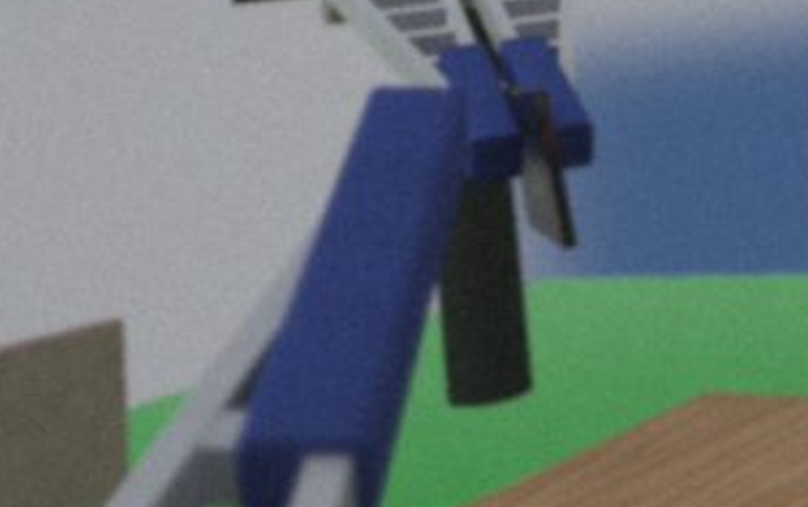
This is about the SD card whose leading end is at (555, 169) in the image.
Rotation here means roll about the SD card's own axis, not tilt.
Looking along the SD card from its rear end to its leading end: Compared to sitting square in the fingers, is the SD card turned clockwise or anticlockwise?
clockwise

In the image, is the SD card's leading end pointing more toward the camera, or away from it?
toward

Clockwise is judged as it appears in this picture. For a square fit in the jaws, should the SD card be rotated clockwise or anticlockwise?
clockwise
